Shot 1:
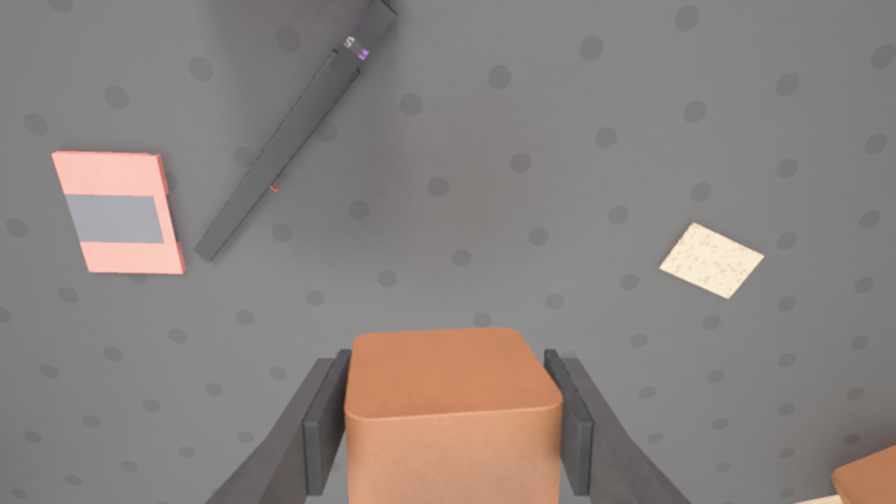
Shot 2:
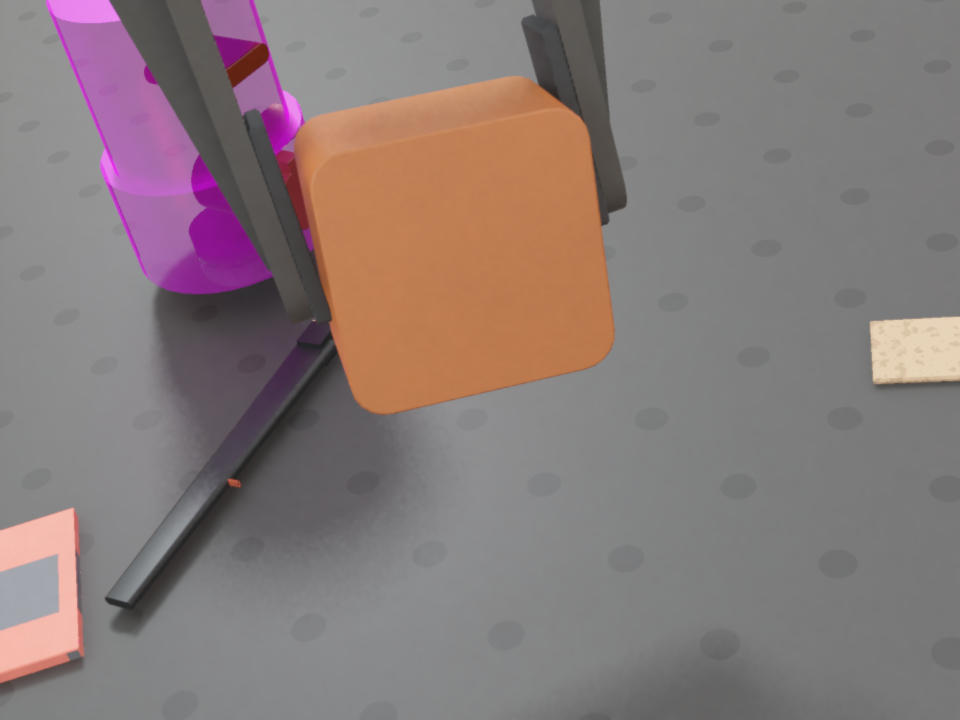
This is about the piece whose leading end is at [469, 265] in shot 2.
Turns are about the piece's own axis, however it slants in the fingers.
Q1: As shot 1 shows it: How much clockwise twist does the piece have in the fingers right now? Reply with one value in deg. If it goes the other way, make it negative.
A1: -7

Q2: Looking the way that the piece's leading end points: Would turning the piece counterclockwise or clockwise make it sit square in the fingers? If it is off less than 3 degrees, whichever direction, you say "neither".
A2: Clockwise

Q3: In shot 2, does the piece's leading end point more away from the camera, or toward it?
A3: Toward

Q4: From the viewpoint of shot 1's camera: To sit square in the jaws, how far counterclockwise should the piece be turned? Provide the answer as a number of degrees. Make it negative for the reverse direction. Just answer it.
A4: -7
